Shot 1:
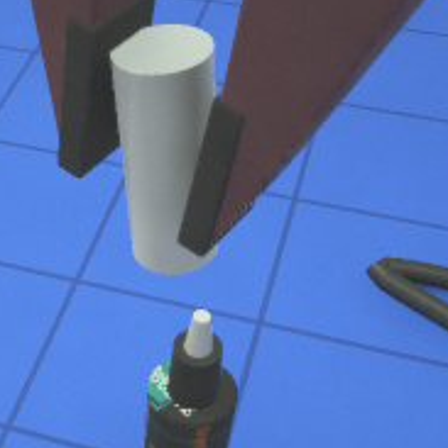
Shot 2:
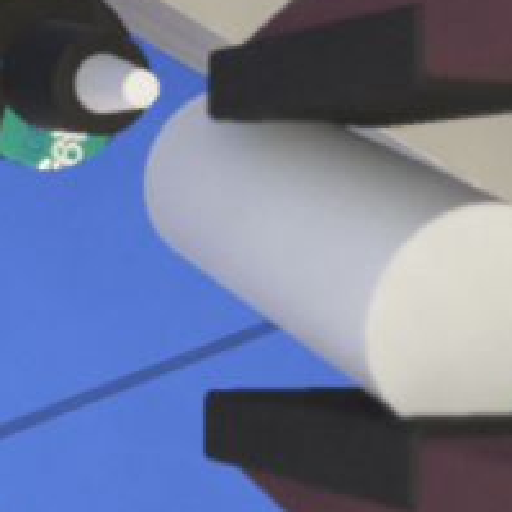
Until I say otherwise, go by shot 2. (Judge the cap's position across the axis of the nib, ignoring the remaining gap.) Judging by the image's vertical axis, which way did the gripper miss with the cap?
Down
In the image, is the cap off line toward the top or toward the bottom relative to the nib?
Toward the bottom
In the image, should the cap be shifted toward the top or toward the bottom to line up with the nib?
Toward the top
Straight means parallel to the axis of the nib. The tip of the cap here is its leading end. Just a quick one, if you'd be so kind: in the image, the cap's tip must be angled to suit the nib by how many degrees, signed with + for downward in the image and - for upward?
+8.0°
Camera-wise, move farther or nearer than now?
Nearer
